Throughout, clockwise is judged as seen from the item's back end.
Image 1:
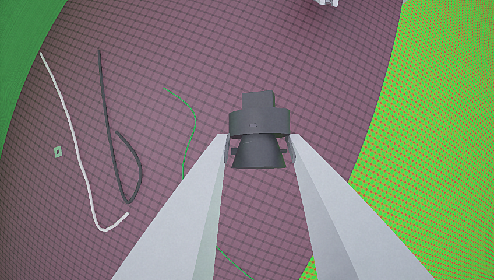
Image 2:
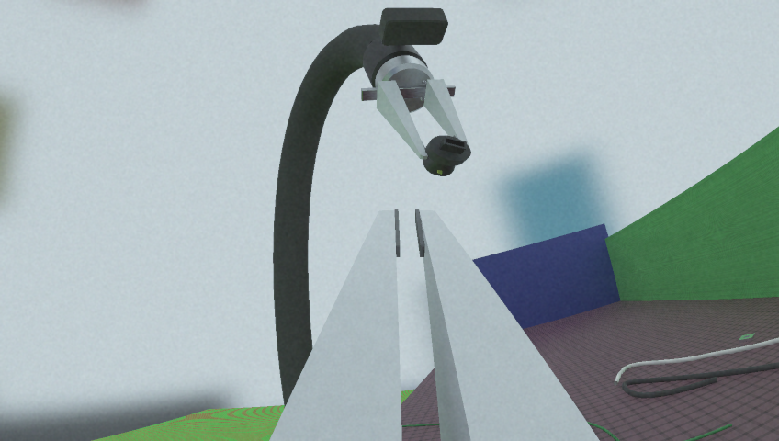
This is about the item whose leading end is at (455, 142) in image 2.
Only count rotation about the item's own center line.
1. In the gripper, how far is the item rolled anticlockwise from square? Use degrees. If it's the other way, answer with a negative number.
18

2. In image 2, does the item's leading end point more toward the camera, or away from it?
toward

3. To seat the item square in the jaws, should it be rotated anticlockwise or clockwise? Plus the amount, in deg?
clockwise, 18°
